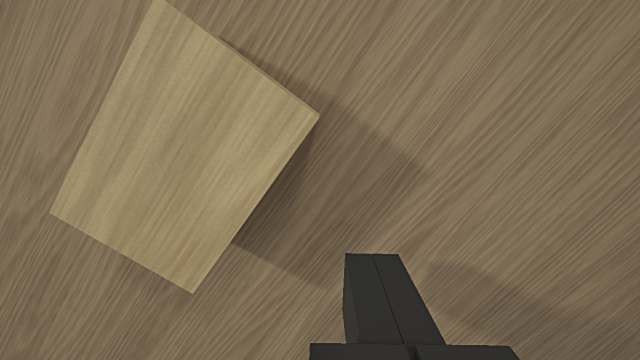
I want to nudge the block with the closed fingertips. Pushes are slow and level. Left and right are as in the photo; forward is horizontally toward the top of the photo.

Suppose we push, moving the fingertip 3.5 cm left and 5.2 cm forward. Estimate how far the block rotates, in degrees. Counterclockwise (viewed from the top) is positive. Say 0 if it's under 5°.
28

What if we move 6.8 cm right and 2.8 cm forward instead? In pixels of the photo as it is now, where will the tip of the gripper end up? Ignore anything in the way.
[571, 207]

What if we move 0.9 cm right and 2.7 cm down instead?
[377, 242]

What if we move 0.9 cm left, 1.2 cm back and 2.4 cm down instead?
[338, 268]

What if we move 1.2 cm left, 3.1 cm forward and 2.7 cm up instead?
[345, 238]
